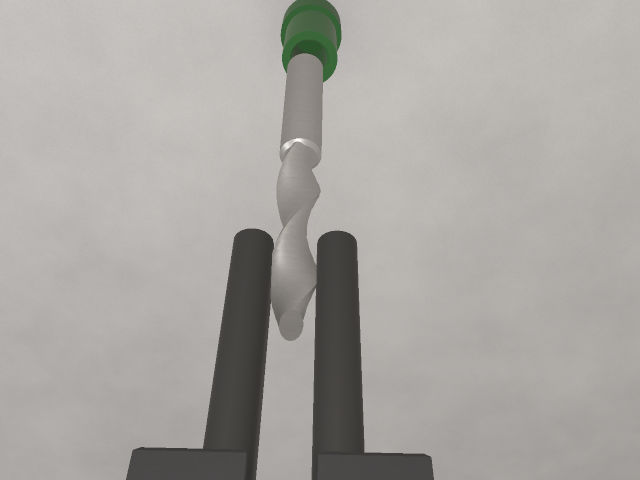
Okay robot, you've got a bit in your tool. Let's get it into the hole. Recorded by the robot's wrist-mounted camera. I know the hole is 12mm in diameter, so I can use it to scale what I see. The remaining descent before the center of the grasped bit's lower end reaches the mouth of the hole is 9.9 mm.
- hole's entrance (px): [309, 59]
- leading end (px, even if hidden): [305, 67]
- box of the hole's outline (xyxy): [292, 41, 327, 76]
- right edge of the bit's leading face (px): [319, 68]
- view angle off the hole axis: 18 degrees
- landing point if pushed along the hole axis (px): [306, 58]
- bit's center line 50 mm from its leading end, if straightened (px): [300, 131]
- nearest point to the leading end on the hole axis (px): [309, 68]
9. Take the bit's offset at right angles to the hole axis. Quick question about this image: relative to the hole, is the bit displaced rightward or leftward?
It's displaced leftward.
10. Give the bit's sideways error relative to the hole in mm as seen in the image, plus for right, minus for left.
-1.3 mm
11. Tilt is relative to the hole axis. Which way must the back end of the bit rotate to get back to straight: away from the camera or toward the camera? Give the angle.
Toward the camera, 13°
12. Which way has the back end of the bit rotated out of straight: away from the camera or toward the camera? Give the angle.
Away from the camera, 13°
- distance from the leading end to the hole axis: 1.3 mm
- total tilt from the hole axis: 13 degrees
